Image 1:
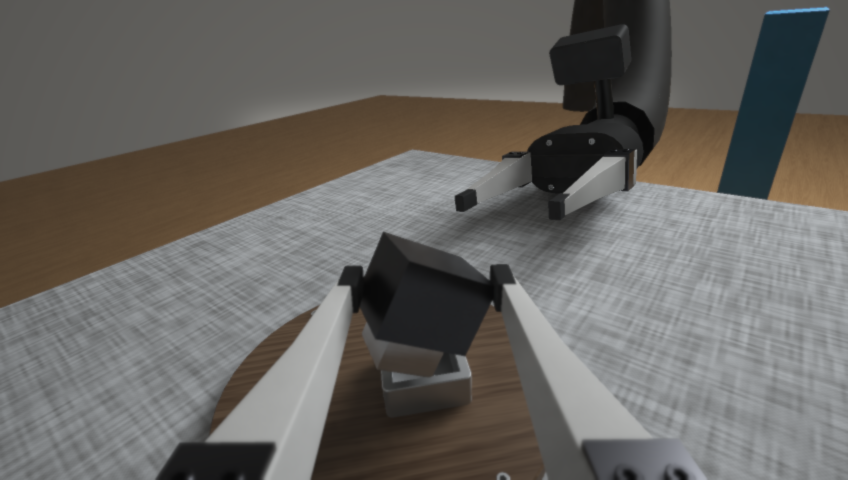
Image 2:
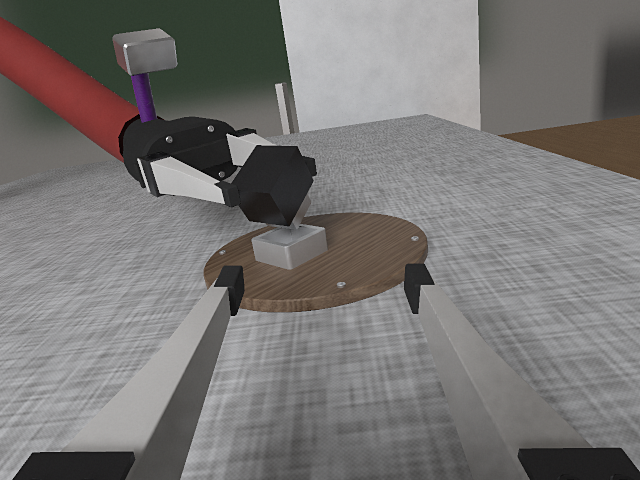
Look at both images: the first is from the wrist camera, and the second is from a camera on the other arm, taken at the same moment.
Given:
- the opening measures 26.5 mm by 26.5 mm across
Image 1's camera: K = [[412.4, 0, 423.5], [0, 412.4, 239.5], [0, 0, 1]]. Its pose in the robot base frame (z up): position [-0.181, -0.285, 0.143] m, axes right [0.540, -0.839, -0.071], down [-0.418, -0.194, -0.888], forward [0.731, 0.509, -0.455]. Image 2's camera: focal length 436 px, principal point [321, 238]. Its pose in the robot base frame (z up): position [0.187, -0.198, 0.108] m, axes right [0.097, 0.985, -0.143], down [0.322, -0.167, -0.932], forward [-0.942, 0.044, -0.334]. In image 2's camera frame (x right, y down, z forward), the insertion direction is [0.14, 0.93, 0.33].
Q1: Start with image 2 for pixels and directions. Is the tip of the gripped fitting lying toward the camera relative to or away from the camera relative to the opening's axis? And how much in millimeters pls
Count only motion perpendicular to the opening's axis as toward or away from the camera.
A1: away, 13.6 mm

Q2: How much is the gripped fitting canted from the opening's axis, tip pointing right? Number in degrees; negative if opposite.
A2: 15

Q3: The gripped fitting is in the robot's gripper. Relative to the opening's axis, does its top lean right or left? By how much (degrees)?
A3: left, 15°

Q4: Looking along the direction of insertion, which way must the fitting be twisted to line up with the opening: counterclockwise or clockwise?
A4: clockwise

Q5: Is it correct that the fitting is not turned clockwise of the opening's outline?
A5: Yes

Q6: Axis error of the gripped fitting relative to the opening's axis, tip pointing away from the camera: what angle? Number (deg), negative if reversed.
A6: 28

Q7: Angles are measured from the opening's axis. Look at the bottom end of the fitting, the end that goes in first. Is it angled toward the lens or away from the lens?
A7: away

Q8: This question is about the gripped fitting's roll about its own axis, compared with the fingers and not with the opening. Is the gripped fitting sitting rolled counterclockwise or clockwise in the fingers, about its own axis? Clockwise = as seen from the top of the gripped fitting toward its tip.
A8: counterclockwise

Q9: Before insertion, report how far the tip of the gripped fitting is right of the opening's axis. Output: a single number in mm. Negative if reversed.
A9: 3.2

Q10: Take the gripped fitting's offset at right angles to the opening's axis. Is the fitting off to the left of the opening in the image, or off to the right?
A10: It's off to the right.

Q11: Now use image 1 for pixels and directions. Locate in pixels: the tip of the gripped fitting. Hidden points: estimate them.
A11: [395, 356]

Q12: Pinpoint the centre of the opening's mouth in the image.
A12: [421, 353]

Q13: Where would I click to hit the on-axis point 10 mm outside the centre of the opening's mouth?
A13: [419, 334]

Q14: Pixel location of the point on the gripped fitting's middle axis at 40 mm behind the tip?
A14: [436, 265]

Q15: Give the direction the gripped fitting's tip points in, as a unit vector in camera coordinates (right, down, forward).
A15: [-0.40, 0.90, 0.17]

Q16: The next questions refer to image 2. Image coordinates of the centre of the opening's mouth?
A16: [288, 233]

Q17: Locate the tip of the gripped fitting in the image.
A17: [289, 214]

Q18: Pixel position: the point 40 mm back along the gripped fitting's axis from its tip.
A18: [264, 170]

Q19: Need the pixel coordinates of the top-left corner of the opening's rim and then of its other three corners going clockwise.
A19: [258, 237], [289, 224], [317, 229], [286, 243]

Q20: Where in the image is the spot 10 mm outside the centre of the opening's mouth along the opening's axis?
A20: [285, 218]

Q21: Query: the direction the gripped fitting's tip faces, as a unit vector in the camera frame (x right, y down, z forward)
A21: [0.32, 0.60, 0.73]

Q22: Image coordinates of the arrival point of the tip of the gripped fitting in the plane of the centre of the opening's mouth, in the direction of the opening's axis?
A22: [291, 226]

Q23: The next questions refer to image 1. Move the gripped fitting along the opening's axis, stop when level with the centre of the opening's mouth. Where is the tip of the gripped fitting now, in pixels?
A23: [397, 371]
